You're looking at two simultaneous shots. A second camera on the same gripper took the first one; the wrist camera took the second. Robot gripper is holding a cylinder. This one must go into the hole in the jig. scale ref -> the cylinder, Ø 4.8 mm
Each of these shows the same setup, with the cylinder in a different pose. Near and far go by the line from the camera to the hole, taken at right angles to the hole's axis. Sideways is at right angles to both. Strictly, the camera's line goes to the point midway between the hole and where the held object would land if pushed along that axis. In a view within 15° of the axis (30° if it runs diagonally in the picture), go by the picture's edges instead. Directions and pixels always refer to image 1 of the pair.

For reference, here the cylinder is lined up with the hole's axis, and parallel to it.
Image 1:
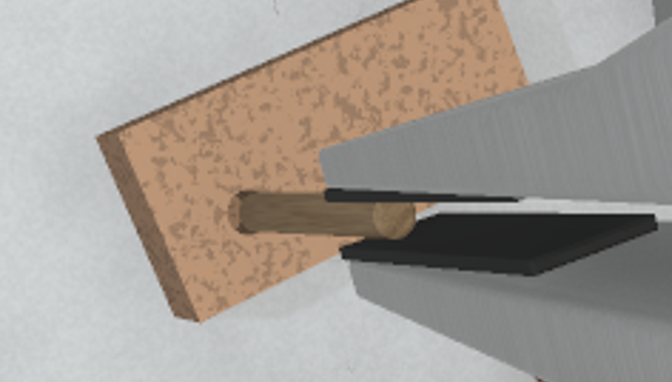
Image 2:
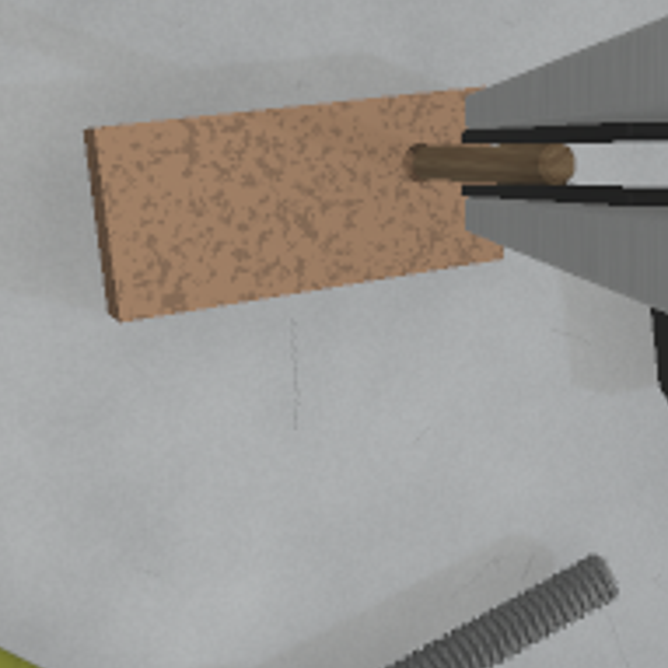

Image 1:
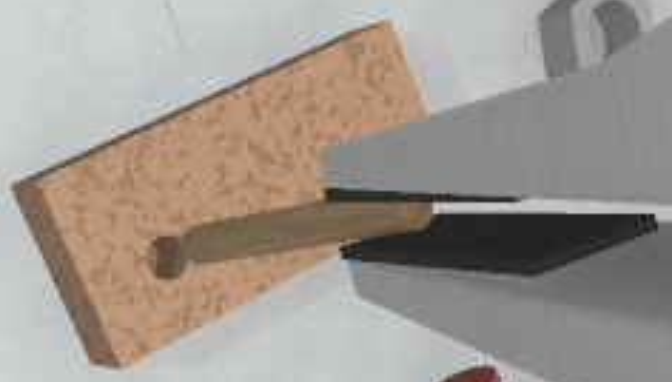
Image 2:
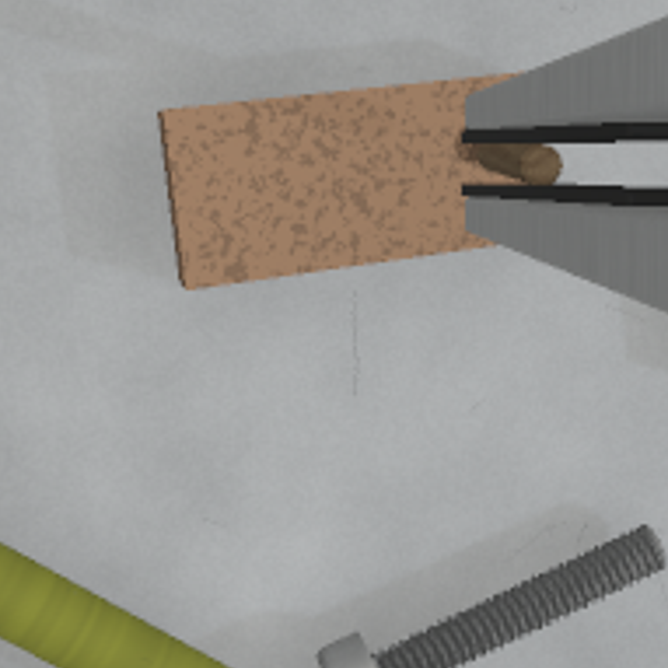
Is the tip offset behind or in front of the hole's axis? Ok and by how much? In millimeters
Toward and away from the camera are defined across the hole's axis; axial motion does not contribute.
0.5 mm in front
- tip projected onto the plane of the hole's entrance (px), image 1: x=163, y=247

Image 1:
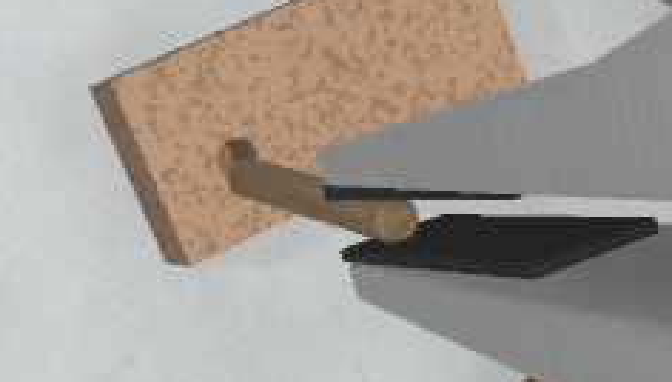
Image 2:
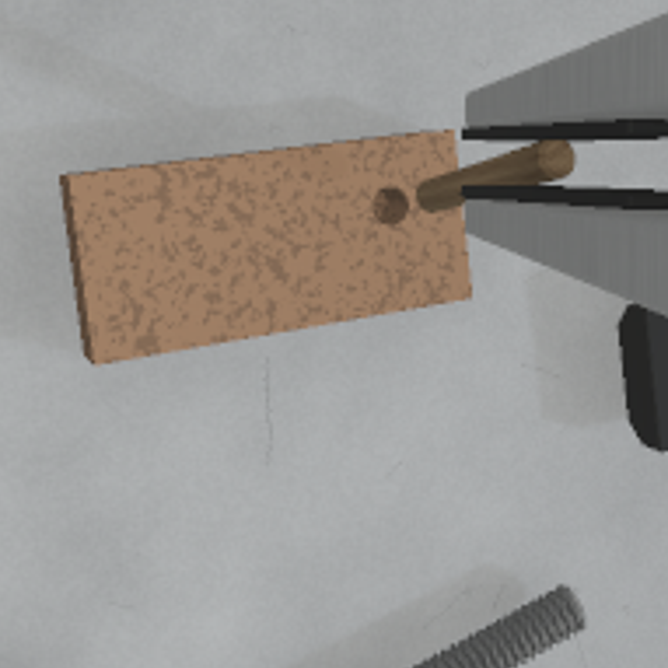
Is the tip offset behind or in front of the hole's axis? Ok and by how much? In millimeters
2.5 mm in front
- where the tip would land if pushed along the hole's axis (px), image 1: x=221, y=177

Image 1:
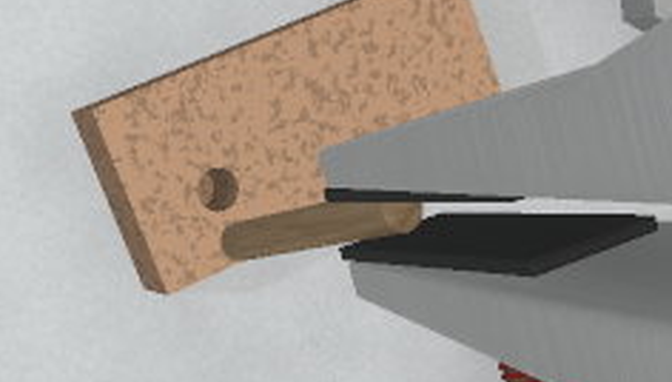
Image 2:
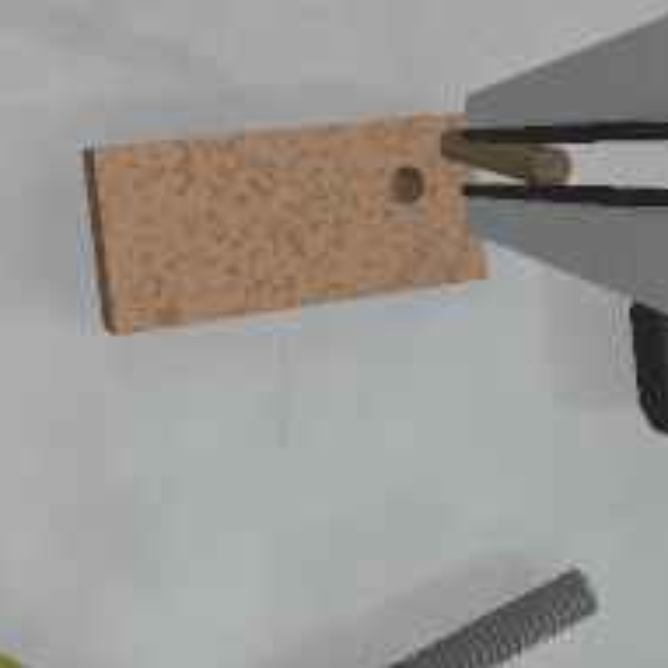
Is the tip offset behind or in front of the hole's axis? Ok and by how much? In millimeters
0.6 mm in front
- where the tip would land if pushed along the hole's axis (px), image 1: x=208, y=238

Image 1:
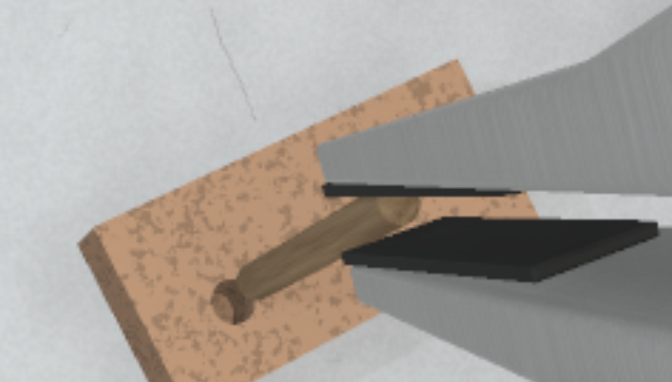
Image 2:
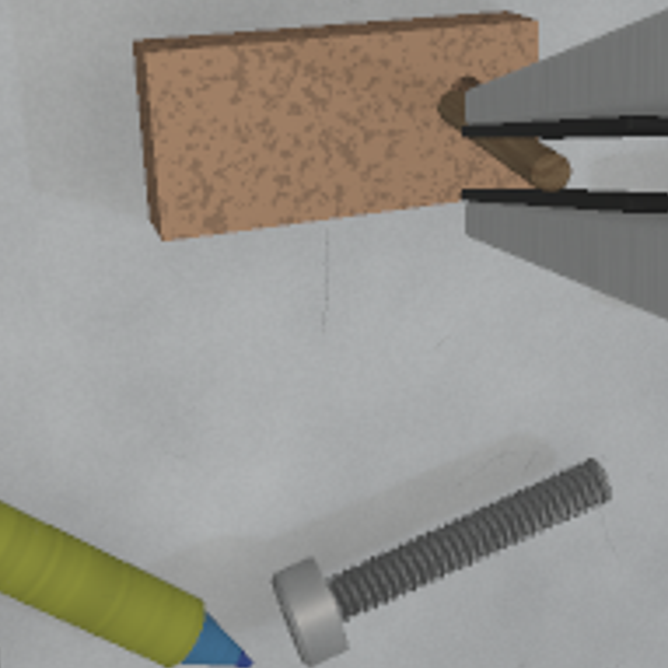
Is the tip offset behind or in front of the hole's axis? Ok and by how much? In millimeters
2.8 mm behind
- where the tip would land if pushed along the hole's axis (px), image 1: x=249, y=285
